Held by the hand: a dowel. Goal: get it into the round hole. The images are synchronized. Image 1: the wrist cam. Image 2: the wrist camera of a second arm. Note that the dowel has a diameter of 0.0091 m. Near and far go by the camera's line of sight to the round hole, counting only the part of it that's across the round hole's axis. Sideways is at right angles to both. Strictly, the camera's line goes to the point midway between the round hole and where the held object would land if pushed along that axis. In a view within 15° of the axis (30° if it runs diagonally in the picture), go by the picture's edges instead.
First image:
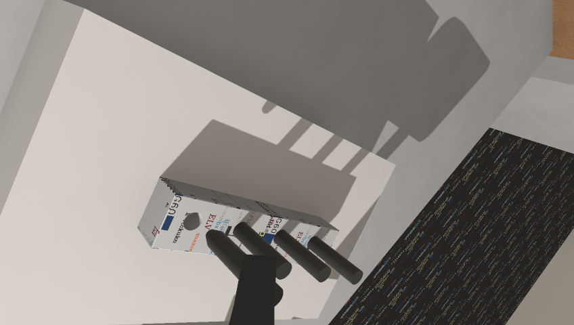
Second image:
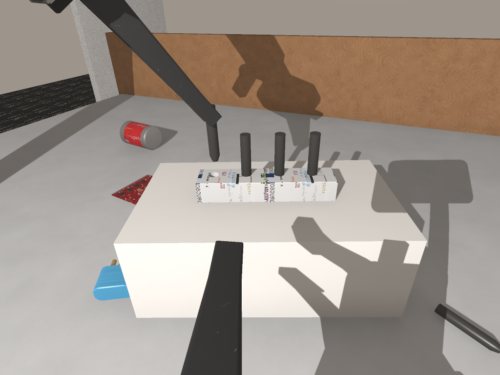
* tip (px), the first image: (210, 234)
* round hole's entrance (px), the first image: (192, 221)
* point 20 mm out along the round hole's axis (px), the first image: (212, 243)
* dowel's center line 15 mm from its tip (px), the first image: (226, 250)
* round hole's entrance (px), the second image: (213, 174)
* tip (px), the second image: (215, 160)
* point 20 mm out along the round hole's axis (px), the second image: (212, 154)
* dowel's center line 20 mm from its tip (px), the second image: (213, 139)
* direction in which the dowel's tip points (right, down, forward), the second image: [0.04, 0.88, 0.48]
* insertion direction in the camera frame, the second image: [0.02, 0.86, 0.51]
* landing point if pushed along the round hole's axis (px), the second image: (216, 174)
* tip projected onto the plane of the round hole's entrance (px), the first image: (197, 220)
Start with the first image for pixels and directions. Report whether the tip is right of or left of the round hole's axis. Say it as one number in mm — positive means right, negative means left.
2
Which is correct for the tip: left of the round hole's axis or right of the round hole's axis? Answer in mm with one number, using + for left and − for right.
-2
